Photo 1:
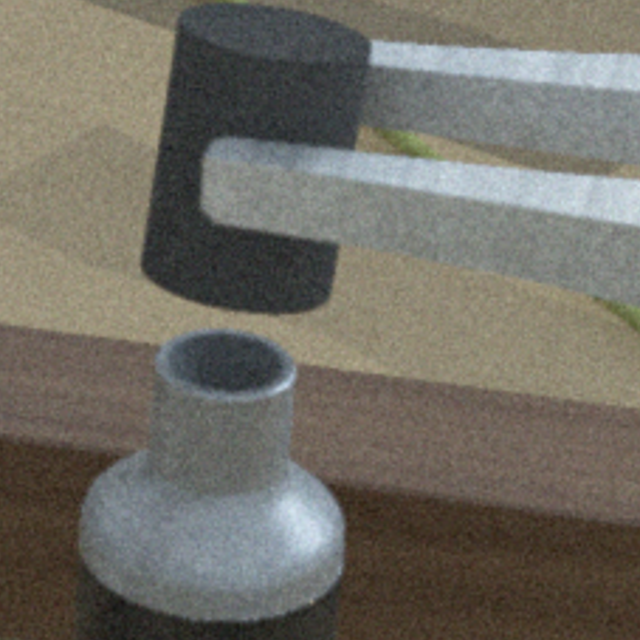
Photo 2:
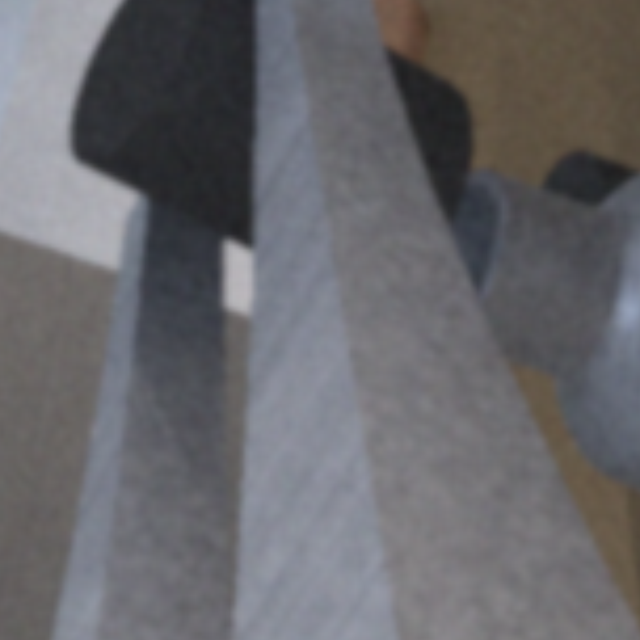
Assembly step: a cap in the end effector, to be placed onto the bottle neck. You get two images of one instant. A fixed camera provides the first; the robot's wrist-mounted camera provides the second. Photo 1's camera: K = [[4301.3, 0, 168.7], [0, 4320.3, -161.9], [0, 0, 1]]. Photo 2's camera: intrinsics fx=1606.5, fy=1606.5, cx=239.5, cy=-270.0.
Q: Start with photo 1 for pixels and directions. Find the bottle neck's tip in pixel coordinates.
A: (225,362)
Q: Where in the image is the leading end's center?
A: (235,281)
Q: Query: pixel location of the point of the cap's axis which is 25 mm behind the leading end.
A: (270,64)
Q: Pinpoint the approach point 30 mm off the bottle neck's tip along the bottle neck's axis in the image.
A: (245,117)
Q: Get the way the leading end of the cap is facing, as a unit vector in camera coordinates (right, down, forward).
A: [-0.15, 0.96, 0.22]
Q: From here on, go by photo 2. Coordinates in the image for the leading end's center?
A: (399,190)
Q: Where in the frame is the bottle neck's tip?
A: (459,250)
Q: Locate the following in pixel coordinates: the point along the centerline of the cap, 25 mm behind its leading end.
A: (173,66)
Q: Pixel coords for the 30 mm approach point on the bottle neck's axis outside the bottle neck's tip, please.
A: (162,144)
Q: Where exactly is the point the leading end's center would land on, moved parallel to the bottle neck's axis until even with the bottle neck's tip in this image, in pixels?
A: (478,218)
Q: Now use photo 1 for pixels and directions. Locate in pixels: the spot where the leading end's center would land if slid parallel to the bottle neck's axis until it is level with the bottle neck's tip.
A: (230,345)
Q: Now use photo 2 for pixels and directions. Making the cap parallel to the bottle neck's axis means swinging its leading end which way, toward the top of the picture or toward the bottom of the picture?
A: up
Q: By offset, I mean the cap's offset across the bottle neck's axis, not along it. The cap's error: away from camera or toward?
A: Toward the camera.
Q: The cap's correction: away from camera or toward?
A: Away from the camera.
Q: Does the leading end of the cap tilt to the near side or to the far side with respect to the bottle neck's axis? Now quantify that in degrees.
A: far side, 8 degrees
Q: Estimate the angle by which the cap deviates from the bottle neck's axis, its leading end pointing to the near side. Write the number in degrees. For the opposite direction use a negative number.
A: -8
